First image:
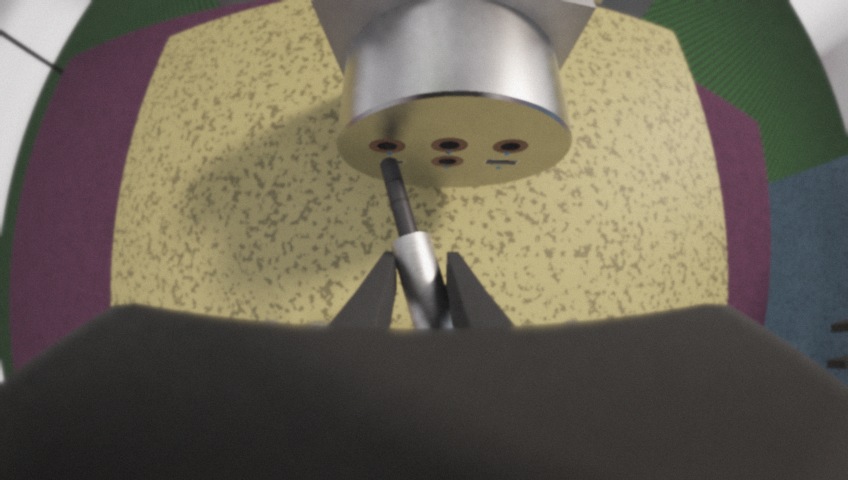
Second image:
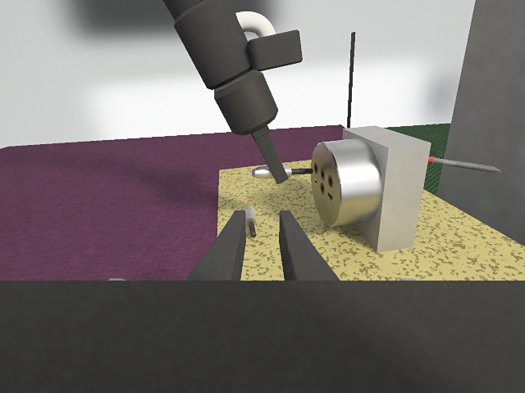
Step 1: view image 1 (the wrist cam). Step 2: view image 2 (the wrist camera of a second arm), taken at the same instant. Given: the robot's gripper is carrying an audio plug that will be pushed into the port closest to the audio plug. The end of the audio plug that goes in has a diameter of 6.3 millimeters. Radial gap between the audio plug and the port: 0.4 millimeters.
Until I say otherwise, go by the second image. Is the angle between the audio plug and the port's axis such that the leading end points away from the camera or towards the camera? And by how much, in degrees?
19 degrees away

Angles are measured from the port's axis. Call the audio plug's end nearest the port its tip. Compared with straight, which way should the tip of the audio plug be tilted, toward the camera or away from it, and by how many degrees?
Toward the camera, 19°

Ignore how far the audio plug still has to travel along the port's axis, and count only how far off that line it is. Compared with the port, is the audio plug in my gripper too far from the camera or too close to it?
It's too far from the camera.

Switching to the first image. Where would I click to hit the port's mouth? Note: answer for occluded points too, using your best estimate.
(387, 146)

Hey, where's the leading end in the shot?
(388, 160)

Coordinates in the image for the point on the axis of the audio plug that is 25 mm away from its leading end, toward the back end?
(406, 225)

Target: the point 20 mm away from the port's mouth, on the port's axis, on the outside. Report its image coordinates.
(385, 202)

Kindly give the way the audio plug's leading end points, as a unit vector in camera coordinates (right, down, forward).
[-0.27, -0.91, 0.31]

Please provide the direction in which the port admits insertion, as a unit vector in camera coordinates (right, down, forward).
[0.00, -0.99, 0.13]

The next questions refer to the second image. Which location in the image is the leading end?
(311, 170)

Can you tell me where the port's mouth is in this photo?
(315, 168)

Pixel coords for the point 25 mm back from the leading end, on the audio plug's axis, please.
(292, 171)

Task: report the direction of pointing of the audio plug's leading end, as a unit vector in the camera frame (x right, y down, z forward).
[0.90, -0.07, 0.43]

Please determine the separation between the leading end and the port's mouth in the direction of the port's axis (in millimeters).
4.4

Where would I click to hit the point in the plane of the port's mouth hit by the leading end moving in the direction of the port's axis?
(315, 170)

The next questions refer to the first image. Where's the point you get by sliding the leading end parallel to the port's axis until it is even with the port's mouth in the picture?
(388, 149)

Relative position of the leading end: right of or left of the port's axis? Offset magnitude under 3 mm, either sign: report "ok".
ok

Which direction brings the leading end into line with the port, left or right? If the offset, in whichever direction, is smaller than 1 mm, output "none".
none

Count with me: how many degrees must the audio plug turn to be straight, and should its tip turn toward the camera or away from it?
13 degrees, toward the camera.

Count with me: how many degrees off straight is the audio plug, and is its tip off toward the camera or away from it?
13 degrees, away from the camera.

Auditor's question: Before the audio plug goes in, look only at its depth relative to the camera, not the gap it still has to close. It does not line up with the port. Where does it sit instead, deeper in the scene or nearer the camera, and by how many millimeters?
Deeper in the scene, 2.7 mm

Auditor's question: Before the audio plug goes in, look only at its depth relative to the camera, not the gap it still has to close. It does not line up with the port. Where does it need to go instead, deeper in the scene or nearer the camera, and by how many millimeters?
Nearer the camera, 2.7 mm
